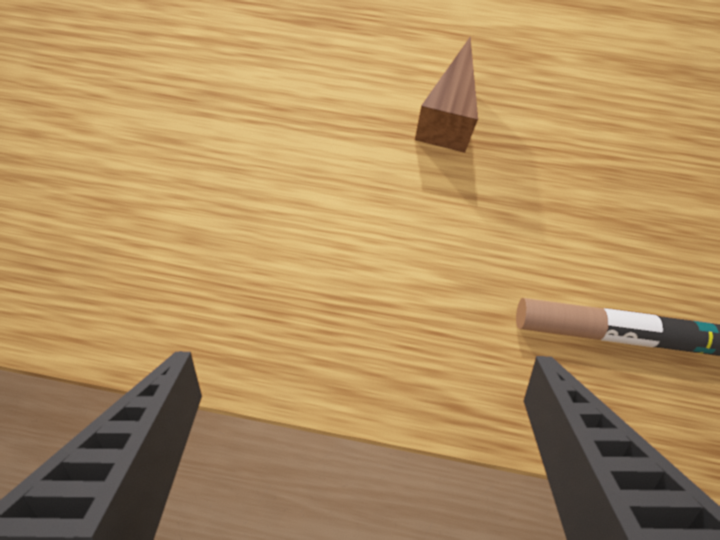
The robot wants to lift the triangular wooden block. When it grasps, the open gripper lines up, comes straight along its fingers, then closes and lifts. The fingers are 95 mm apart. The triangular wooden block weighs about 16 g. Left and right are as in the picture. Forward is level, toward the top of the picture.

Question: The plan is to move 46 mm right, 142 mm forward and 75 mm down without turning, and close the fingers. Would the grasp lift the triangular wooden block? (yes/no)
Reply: no

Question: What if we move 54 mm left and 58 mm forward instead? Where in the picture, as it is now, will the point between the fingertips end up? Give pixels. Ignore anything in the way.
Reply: [194, 191]

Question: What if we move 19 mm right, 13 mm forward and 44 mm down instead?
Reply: [413, 351]

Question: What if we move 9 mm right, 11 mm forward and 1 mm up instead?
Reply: [392, 337]

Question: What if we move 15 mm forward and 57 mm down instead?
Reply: [362, 349]
